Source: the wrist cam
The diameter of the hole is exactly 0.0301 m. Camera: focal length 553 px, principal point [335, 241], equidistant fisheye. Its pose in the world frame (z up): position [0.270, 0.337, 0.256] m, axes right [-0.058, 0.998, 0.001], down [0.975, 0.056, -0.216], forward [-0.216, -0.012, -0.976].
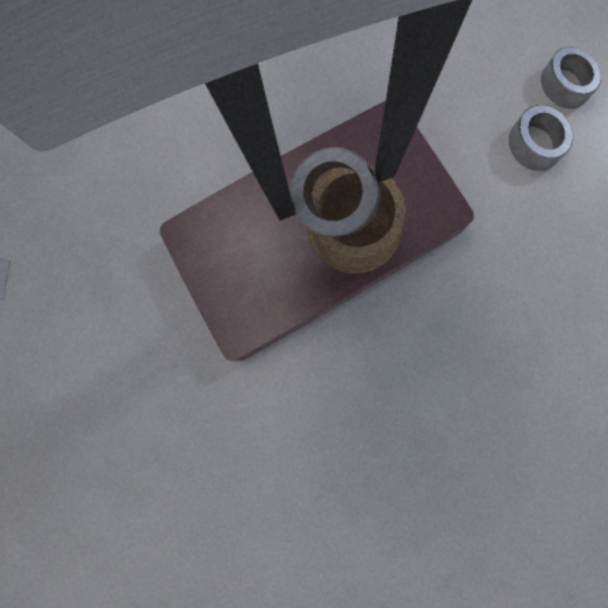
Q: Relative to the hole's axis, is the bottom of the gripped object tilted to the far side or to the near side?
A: Far side
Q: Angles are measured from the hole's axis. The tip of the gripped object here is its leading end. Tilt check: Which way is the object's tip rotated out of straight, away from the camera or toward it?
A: The tip is rotated 14° away from the camera.
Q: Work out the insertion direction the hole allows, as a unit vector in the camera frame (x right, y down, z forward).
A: [0.00, 0.22, 0.98]
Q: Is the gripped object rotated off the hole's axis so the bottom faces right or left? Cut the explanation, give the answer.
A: Right
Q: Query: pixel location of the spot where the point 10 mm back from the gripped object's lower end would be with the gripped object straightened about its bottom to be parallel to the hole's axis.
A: [339, 186]
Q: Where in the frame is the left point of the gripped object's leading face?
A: [299, 192]
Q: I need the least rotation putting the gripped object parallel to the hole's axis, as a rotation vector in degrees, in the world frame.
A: [-7, -13, 0]
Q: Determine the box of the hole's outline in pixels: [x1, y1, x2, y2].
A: [318, 173, 395, 246]
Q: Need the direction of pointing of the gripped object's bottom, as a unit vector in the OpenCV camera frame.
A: [0.13, -0.01, 0.99]
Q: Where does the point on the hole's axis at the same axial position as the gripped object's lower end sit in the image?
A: [358, 198]
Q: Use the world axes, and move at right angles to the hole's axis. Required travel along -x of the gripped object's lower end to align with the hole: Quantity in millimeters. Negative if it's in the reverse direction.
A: -1.1
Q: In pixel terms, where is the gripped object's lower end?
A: [339, 194]
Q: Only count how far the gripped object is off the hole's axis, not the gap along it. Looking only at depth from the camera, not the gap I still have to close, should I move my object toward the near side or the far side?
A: Toward the near side.
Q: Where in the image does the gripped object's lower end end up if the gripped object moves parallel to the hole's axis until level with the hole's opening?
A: [339, 205]
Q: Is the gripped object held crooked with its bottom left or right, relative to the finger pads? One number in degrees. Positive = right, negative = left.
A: 12
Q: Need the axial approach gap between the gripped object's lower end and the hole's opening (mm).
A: 13.8
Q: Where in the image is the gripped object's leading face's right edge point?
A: [380, 198]
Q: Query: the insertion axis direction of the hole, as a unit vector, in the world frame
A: [0.00, 0.00, -1.00]
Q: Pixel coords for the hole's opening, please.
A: [357, 209]
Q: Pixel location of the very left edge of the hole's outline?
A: [318, 206]
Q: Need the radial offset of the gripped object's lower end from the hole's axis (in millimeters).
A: 7.1
